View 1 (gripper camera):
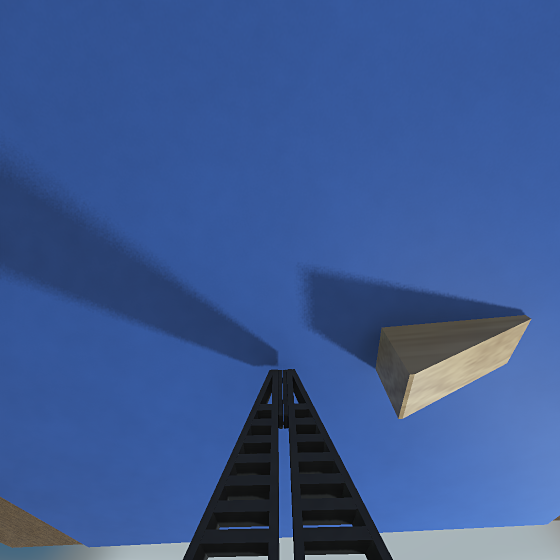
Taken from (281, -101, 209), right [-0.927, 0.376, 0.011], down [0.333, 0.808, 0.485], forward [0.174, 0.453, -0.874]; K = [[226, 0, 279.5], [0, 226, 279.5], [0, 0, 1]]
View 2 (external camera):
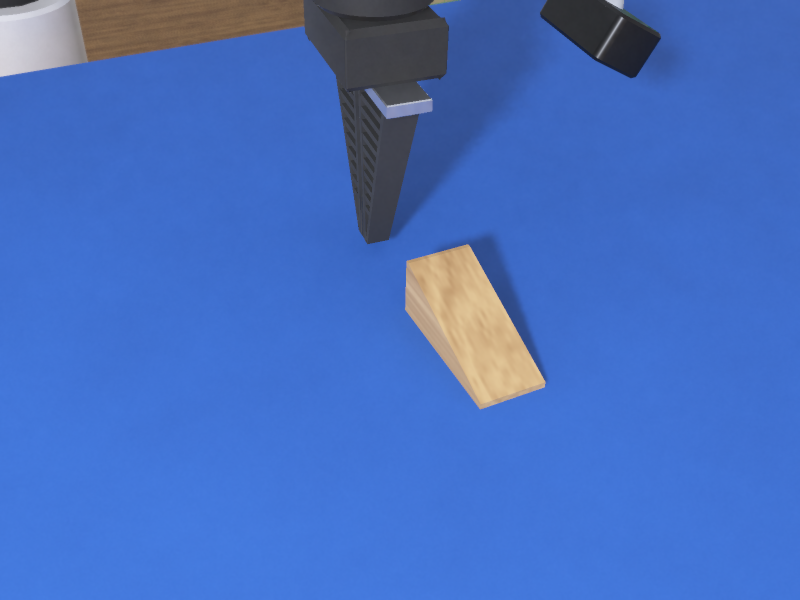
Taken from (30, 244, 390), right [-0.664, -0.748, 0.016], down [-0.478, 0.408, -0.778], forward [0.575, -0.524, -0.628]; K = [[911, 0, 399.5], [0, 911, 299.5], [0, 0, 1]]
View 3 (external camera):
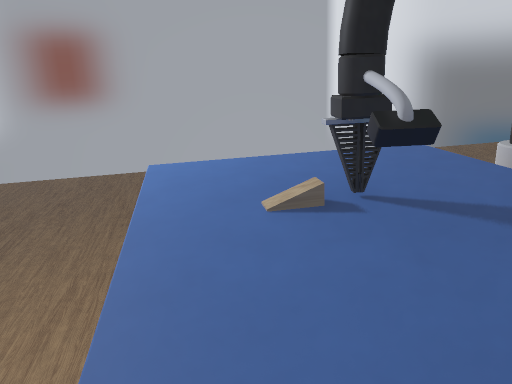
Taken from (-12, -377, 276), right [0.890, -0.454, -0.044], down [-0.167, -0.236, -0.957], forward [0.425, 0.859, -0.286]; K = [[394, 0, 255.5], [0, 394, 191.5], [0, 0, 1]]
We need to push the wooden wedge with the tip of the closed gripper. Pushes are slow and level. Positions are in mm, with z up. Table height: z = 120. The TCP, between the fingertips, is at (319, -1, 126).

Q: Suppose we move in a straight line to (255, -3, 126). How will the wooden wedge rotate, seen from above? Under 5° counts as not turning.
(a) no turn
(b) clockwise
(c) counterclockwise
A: b
